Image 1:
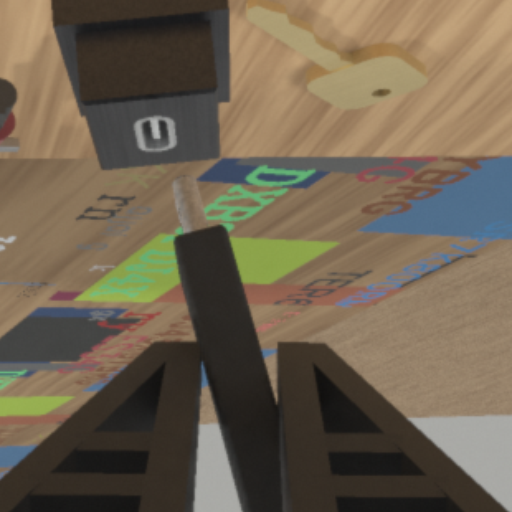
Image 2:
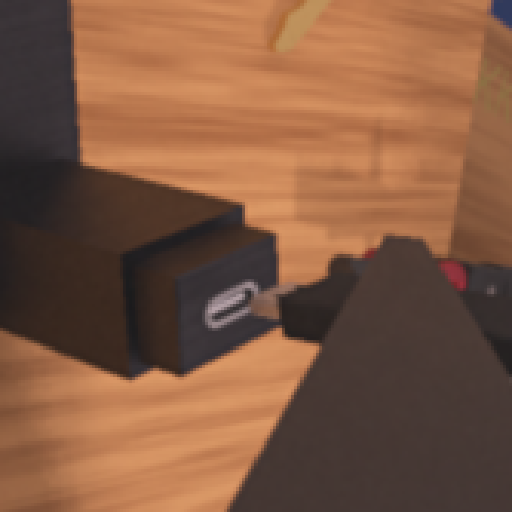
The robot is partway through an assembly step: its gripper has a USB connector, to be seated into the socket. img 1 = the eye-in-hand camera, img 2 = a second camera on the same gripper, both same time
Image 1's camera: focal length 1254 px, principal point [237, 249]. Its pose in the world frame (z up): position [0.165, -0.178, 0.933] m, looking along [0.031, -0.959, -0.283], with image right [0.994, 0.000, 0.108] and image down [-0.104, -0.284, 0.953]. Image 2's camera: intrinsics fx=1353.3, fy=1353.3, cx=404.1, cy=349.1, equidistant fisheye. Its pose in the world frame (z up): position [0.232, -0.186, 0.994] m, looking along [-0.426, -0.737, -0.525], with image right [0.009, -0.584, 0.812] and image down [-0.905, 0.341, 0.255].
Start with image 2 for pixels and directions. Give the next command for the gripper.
Swing the USB connector's back end 5° toward the bottom of the picture and 9° further from the camera, pivoting on its tip. Move the USB connector 2.4 mm toward the bottom of the picture and 0.9 mm further from the camera. Then guide it straight in.
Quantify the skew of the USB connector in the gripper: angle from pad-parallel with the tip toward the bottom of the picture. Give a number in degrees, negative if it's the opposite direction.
+15
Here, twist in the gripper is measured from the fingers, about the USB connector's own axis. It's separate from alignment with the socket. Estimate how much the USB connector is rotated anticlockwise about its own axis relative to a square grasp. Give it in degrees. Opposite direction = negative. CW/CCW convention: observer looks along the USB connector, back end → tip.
+1
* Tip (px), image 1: [184, 190]
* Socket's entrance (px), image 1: [155, 134]
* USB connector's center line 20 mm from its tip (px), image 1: [232, 362]
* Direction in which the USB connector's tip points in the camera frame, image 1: [-0.26, -0.90, 0.36]
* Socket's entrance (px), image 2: [232, 304]
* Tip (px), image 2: [272, 297]
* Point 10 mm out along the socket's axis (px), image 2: [290, 323]
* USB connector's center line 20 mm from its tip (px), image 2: [387, 317]
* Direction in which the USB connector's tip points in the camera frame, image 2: [-0.75, -0.14, 0.65]
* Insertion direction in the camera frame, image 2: [-0.81, -0.26, 0.53]
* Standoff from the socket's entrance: 6.7 mm
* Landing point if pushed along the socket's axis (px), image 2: [233, 285]
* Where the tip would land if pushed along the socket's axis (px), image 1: [179, 133]
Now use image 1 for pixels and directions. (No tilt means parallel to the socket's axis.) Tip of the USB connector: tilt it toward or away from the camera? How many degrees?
Toward, 5°
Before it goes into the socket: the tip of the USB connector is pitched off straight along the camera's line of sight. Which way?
Away from the lens
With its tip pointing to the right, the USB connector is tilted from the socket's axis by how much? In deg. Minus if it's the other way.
-9
